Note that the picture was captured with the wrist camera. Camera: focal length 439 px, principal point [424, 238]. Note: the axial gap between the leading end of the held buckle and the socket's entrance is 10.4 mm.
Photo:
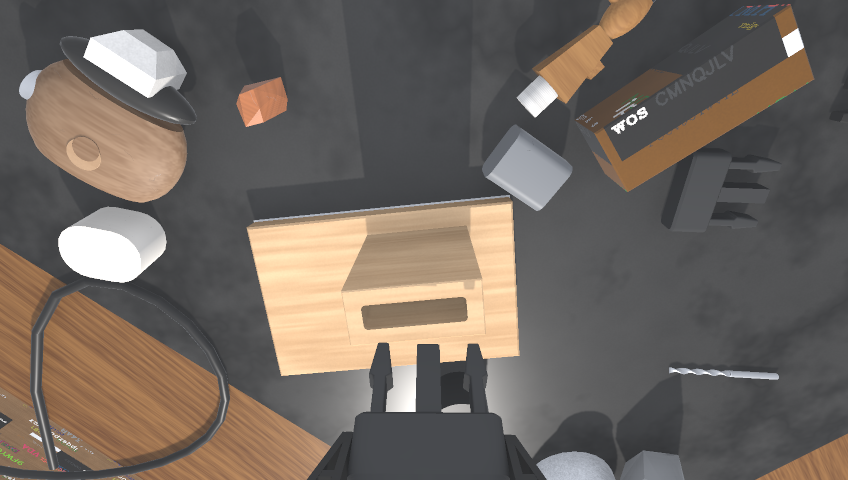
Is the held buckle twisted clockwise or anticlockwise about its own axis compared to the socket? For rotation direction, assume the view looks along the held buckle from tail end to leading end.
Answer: Clockwise

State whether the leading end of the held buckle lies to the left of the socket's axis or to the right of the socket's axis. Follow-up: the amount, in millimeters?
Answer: Right, 4.5 mm

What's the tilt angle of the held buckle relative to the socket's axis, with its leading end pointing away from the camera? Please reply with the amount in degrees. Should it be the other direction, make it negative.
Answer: -20

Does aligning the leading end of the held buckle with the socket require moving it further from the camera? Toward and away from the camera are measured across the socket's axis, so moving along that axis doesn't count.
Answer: No

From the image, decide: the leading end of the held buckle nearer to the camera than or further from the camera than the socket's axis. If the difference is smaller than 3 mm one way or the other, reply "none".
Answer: Further
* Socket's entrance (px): [414, 313]
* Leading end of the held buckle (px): [428, 351]
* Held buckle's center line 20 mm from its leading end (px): [428, 415]
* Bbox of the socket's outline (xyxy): [360, 296, 468, 330]
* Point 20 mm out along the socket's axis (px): [412, 348]
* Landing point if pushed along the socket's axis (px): [428, 333]
